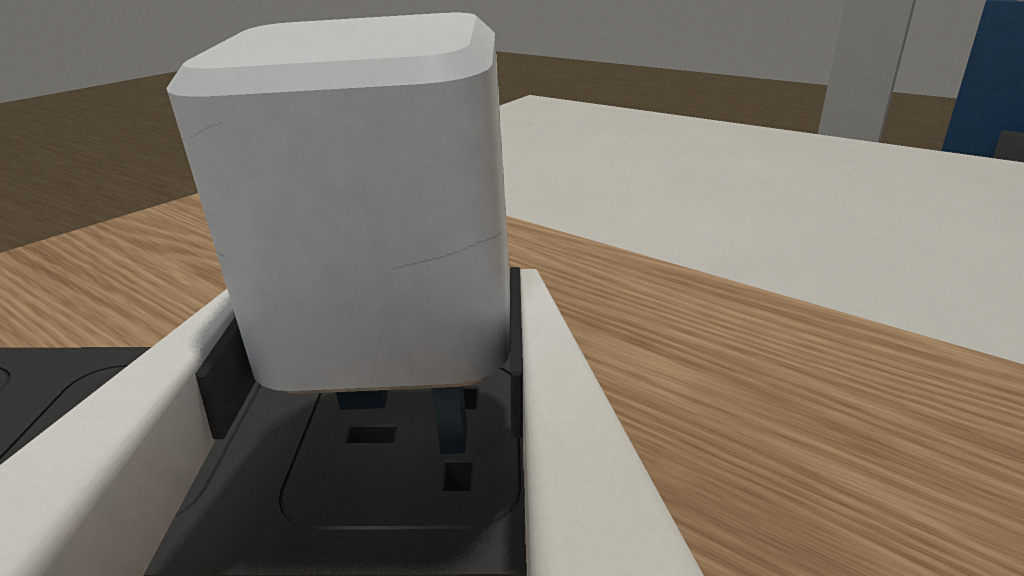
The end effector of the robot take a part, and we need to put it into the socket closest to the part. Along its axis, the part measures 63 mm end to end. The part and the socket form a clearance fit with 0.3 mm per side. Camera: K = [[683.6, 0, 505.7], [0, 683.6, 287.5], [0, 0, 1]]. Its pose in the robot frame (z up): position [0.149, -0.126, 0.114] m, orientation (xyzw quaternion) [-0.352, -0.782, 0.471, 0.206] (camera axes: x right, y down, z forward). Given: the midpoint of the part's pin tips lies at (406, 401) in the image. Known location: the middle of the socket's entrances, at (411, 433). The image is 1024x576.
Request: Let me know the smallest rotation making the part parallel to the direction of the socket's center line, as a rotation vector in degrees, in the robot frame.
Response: [-1, -3, 0]

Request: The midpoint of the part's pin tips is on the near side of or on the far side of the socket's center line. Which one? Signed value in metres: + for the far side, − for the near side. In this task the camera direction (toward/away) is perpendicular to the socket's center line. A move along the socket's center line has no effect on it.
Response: -0.0019

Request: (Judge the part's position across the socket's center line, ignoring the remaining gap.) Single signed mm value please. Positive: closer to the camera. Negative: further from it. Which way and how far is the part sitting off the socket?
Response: 1.9

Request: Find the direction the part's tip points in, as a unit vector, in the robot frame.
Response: [-0.06, 0.01, -1.00]

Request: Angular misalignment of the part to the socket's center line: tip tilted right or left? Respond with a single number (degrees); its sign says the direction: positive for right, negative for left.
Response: 3

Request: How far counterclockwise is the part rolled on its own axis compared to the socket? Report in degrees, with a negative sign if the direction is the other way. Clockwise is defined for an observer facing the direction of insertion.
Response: 0

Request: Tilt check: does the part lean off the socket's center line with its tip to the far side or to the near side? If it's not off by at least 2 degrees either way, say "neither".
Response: neither

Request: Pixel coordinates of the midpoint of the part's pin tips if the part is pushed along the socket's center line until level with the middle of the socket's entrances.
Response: (409, 440)

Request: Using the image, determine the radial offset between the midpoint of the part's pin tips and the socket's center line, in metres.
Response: 0.0019 m
